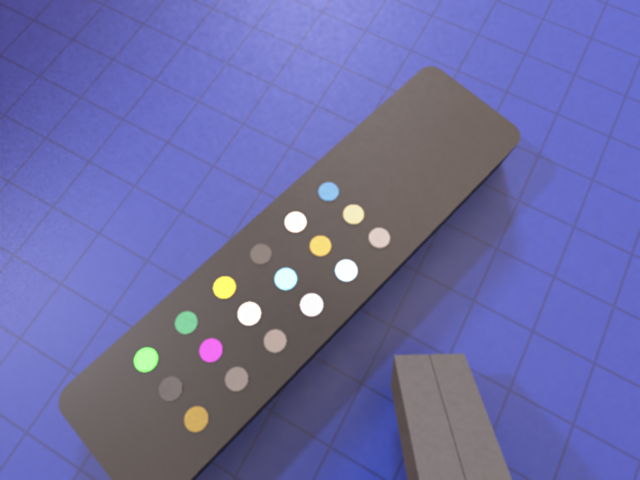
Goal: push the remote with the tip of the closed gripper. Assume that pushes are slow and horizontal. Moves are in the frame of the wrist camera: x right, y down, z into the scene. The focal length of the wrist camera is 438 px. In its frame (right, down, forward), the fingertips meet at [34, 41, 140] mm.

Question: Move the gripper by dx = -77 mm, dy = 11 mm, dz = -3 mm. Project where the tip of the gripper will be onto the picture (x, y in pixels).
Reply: [181, 406]

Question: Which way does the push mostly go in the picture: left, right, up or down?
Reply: left

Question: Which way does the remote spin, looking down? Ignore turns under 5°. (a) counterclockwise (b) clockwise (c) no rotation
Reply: b

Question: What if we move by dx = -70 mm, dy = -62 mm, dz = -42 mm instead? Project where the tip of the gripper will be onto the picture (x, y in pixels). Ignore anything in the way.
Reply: [158, 145]
